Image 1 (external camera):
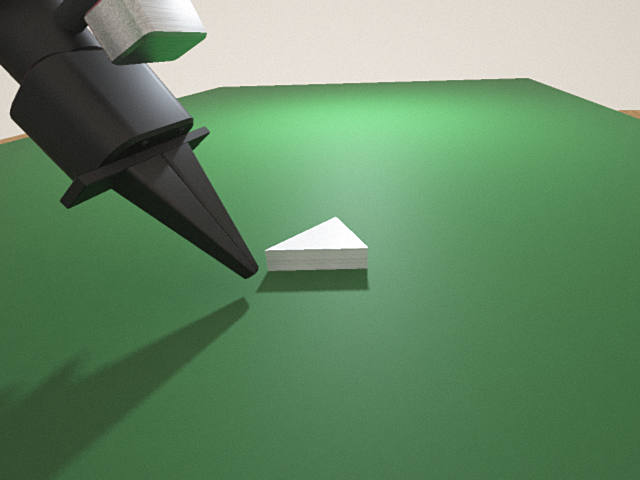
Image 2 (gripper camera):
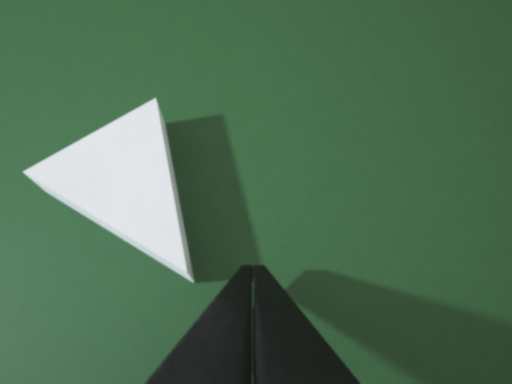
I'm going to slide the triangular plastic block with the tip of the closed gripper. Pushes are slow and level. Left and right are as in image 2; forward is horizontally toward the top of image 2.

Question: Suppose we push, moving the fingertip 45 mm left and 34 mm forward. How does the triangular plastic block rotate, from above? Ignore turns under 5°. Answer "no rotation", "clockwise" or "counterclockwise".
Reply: clockwise
